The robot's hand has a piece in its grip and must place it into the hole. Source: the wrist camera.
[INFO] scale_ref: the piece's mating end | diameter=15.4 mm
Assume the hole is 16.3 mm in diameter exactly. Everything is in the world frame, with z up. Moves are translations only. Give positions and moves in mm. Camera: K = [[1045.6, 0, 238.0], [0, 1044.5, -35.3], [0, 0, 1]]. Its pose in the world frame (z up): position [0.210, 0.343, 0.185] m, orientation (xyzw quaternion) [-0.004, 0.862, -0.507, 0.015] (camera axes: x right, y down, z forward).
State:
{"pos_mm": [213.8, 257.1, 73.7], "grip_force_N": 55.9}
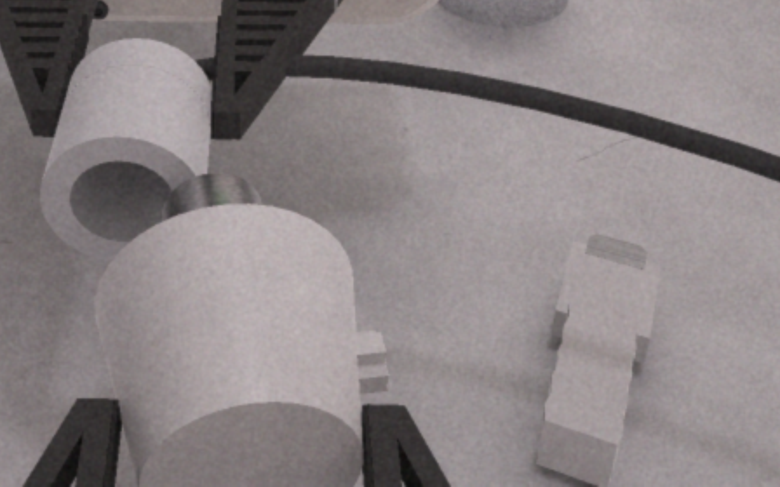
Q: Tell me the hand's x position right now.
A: 213.8
